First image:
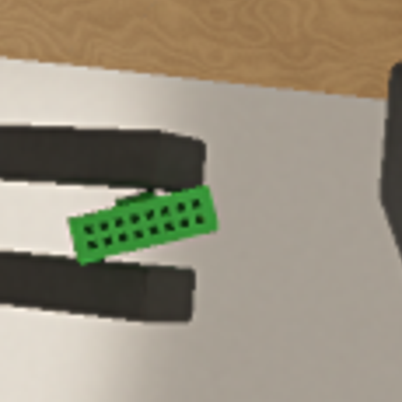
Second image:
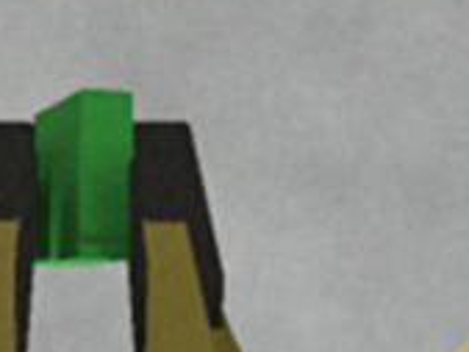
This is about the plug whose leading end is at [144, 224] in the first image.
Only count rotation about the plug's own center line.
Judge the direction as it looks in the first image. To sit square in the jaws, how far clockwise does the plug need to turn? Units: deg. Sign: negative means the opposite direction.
+18

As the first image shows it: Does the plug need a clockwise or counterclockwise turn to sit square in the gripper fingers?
Clockwise

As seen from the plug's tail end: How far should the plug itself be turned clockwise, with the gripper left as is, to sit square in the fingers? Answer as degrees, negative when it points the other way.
-18

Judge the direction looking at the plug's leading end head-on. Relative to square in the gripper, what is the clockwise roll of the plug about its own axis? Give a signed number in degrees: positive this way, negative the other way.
-18
